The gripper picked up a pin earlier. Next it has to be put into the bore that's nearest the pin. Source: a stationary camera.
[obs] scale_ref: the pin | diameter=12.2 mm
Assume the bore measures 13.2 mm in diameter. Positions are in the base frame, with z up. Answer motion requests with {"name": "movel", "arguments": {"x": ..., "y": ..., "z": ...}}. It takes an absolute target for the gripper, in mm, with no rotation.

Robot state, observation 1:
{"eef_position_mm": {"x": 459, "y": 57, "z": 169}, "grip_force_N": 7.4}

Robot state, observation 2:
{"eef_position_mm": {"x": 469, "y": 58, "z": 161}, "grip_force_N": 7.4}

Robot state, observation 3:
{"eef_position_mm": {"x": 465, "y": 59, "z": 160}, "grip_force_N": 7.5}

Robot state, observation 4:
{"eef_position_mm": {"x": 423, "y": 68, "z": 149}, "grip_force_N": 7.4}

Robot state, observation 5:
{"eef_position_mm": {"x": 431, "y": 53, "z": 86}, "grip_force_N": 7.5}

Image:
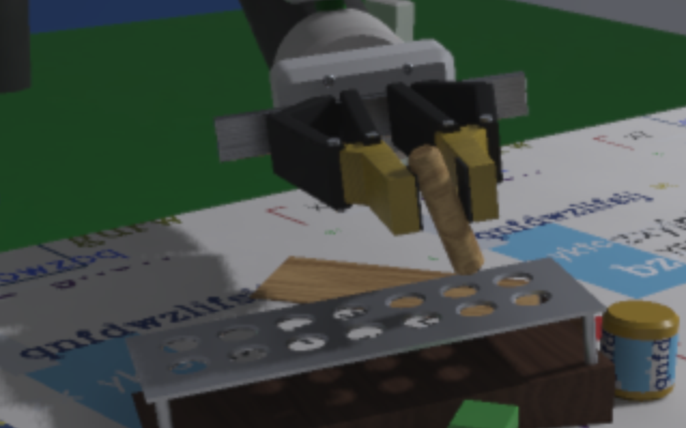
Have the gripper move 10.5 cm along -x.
{"name": "movel", "arguments": {"x": 326, "y": 53, "z": 86}}
